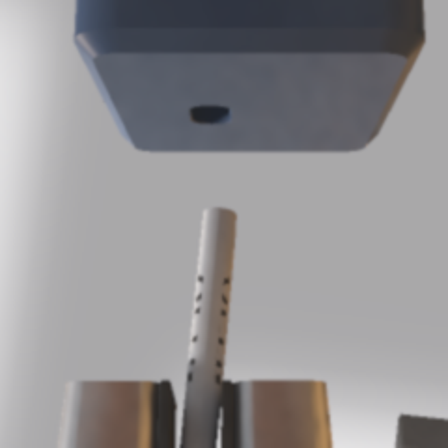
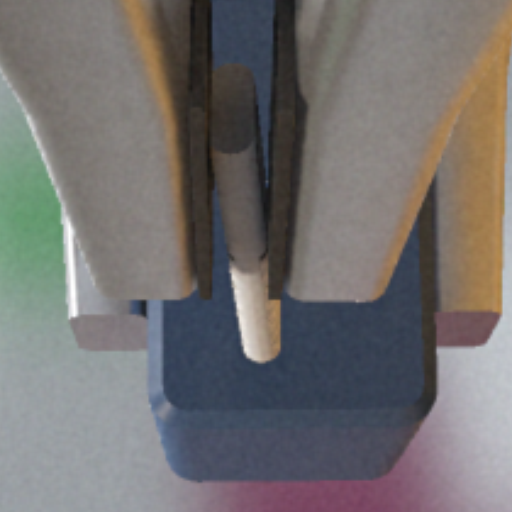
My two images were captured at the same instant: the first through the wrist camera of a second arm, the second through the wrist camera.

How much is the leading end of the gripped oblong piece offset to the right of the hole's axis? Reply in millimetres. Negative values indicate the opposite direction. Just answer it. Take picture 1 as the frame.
+0.9

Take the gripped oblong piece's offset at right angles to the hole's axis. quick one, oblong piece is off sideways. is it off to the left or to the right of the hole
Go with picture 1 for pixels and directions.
to the right

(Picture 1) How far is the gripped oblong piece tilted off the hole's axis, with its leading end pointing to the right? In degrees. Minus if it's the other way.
+5

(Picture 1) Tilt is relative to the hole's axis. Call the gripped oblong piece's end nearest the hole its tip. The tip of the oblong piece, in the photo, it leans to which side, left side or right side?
right

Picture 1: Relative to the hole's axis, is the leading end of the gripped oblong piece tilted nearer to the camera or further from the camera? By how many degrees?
15° further

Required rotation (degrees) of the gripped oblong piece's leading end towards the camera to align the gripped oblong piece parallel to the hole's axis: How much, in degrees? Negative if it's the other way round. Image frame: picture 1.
+15

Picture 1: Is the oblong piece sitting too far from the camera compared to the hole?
Yes

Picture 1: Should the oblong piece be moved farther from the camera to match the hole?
No
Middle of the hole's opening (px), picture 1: (210, 115)
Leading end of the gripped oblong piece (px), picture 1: (220, 222)
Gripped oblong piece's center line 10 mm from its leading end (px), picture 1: (209, 332)
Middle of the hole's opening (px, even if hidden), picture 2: (252, 215)
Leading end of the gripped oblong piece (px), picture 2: (262, 322)
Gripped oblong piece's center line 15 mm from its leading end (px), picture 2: (248, 223)
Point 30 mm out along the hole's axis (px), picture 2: (255, 82)
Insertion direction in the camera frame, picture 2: [-0.01, 0.23, 0.97]
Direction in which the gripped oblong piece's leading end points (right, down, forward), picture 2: [0.07, 0.46, 0.88]
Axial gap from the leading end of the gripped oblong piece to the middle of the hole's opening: 7.5 mm
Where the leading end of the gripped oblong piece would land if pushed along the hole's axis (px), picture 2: (260, 343)
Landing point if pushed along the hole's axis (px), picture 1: (220, 140)
